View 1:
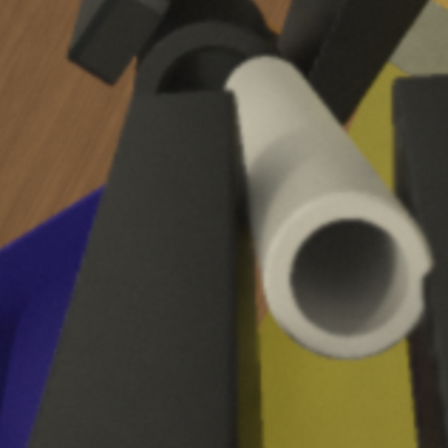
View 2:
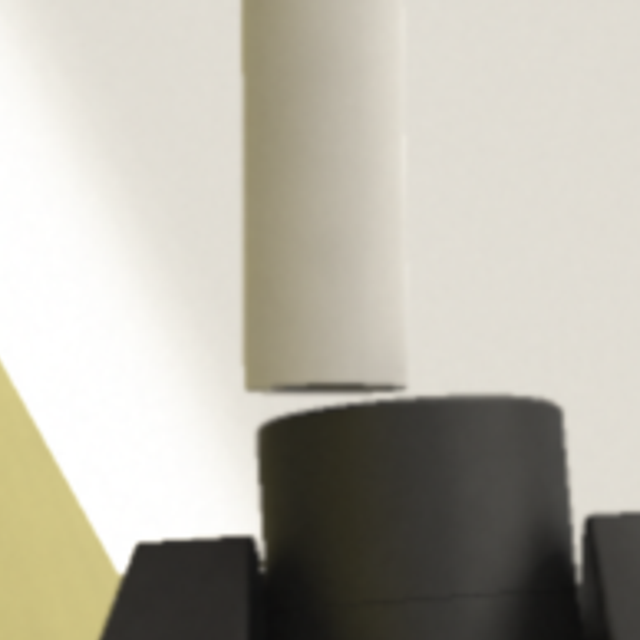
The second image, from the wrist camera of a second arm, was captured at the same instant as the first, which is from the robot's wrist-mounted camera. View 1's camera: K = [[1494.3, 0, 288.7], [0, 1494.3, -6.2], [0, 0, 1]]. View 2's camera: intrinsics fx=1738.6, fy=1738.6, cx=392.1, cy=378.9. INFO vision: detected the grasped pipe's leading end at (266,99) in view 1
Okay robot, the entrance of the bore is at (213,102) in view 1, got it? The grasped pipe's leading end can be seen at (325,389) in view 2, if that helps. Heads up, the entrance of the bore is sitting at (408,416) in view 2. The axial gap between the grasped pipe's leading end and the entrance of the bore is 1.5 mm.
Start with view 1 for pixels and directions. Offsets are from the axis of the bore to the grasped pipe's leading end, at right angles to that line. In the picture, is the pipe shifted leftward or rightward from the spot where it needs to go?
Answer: It's shifted rightward.
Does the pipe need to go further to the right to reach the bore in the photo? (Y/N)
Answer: N
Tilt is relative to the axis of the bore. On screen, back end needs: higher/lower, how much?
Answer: Lower, 5°
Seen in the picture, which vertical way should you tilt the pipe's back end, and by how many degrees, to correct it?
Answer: Down, 5°
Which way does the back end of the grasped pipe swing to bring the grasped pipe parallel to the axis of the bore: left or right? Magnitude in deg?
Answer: 1 deg right
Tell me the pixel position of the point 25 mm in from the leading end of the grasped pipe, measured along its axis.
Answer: (279,128)
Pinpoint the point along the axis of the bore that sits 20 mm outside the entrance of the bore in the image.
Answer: (219,142)
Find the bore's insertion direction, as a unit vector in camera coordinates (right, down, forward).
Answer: [-0.08, -0.13, 0.99]
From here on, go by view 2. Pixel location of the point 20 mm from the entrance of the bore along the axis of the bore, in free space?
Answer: (385,99)
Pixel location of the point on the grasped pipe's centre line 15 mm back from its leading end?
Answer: (323,137)
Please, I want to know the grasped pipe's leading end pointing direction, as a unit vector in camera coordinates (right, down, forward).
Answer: [0.01, 1.00, -0.08]
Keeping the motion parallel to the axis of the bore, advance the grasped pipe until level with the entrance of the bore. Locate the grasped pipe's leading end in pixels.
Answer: (327,414)
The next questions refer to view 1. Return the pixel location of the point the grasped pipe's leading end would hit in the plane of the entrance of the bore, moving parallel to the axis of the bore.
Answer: (265,96)
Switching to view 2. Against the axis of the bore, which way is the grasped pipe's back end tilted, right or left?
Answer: Right
